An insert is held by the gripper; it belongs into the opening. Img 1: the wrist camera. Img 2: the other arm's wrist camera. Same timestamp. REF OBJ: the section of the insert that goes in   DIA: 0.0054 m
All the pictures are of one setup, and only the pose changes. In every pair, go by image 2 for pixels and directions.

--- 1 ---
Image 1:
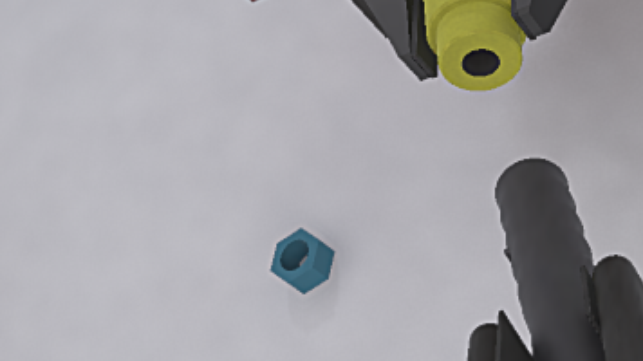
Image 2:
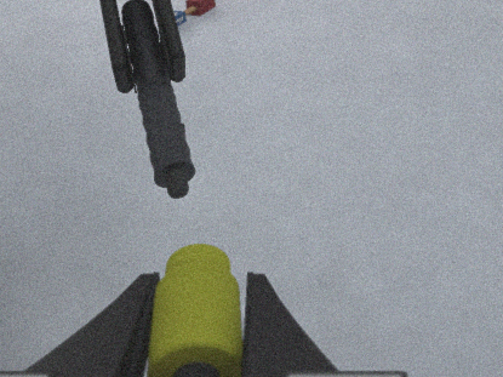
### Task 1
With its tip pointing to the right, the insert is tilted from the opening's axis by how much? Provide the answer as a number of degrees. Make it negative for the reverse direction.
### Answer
14
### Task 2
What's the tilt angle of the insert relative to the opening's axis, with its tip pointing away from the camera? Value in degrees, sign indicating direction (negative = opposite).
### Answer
17
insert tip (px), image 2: (179, 193)
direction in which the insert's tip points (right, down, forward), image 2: [0.32, 0.66, -0.68]
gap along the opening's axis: 2.44 cm

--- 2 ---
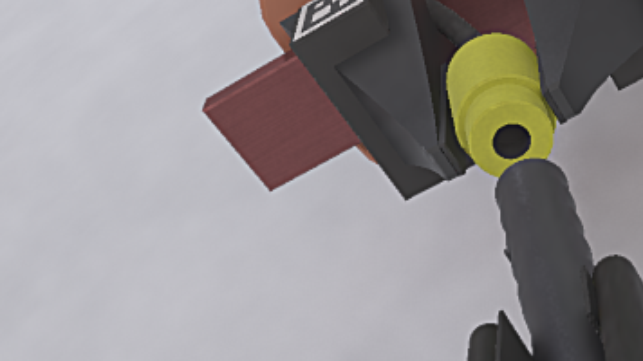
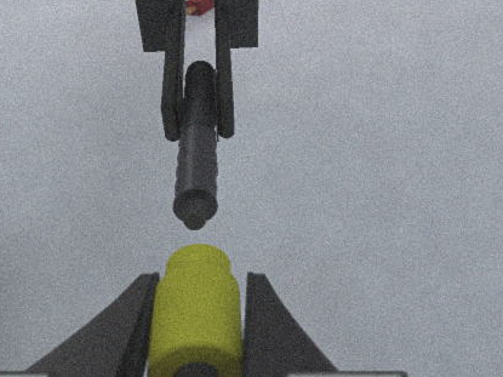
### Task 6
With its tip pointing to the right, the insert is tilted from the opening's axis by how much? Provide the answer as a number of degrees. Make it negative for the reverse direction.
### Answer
0
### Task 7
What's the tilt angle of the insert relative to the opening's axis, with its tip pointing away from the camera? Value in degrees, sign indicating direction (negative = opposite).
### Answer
0
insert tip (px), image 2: (194, 223)
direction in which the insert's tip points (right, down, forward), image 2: [0.10, 0.42, -0.90]
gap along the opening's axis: 1.23 cm

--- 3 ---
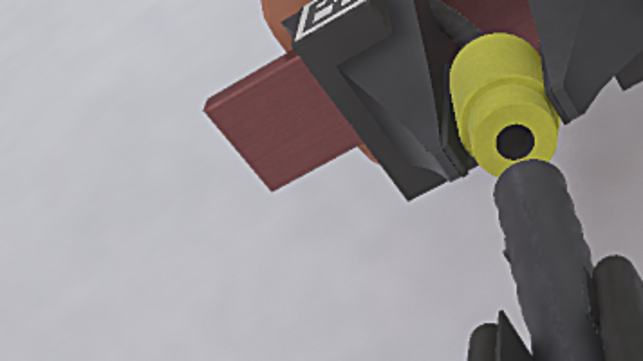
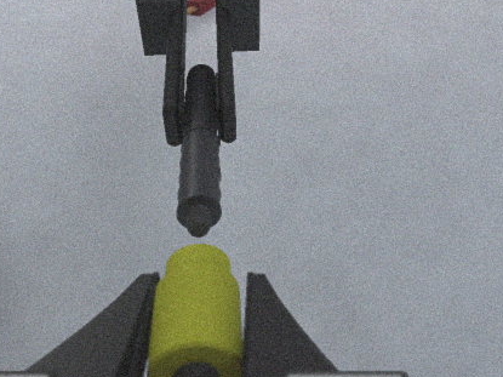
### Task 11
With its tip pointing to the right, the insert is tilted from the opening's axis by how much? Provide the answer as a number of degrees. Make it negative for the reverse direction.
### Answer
0
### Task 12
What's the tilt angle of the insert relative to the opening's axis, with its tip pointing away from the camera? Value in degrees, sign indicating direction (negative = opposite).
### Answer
0
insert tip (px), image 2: (198, 229)
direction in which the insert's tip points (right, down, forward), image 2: [0.11, 0.42, -0.90]
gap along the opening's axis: 1.06 cm

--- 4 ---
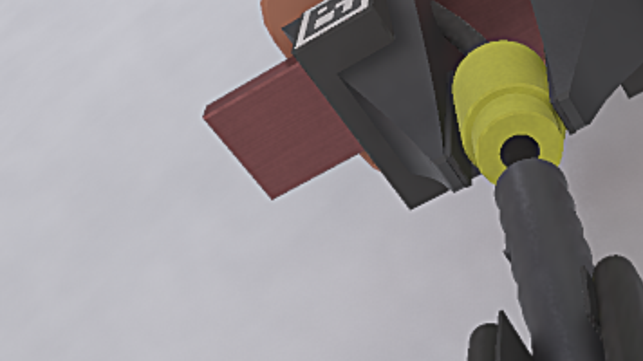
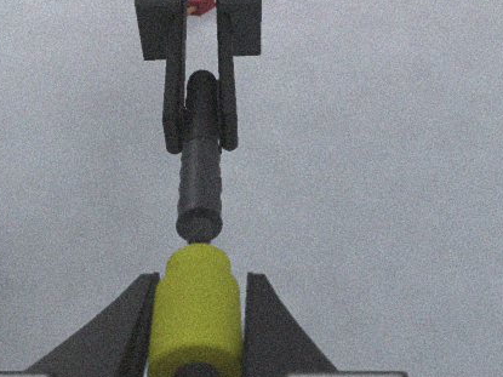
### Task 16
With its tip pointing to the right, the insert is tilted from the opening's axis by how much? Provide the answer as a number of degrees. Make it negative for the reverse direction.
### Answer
0
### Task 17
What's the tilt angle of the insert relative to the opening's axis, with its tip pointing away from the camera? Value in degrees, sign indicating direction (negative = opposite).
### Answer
0
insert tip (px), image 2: (198, 243)
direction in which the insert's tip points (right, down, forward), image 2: [0.11, 0.42, -0.90]
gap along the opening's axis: 0.66 cm
